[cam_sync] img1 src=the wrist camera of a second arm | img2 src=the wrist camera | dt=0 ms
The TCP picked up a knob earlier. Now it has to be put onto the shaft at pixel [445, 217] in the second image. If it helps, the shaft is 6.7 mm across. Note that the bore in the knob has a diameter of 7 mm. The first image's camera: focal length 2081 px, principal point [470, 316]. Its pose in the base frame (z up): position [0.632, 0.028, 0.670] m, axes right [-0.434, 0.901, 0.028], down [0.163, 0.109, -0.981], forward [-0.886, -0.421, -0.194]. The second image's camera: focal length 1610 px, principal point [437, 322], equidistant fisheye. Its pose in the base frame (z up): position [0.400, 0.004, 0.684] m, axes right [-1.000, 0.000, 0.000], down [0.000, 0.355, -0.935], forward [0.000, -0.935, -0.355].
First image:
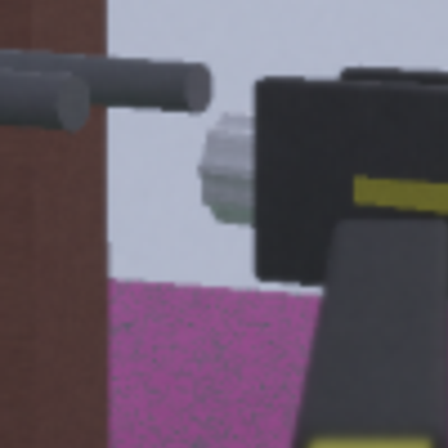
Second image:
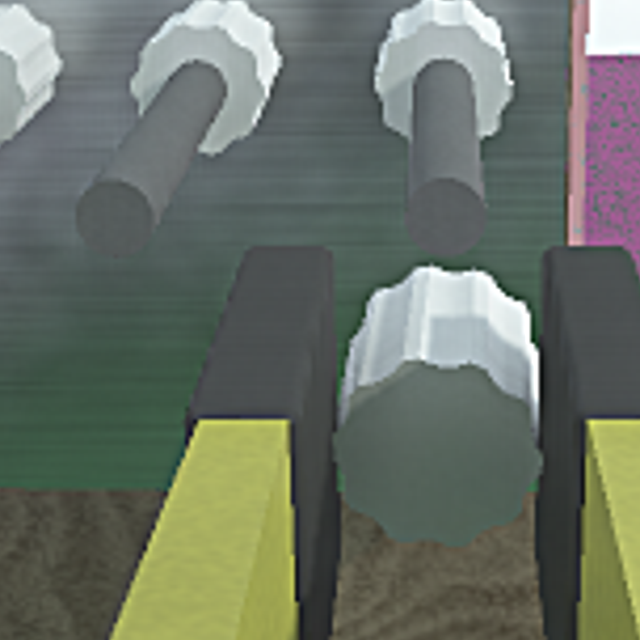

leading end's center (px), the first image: [231, 166]
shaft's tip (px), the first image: [199, 88]
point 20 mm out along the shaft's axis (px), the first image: [332, 98]
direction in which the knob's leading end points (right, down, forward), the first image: [-0.88, -0.15, 0.45]
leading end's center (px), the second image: [445, 353]
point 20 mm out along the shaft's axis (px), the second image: [446, 301]
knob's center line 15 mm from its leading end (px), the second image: [438, 437]
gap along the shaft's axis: 5.0 mm
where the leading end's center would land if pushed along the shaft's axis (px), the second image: [445, 330]
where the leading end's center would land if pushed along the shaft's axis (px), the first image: [199, 163]
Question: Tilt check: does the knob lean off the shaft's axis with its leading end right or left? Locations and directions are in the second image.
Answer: right
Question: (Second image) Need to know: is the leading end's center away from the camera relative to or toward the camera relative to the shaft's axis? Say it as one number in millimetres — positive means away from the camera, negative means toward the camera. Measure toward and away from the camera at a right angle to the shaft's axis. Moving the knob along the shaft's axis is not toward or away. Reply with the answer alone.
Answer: 9.9
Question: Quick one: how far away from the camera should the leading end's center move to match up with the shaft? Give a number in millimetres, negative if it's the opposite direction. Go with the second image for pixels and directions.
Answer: -9.9
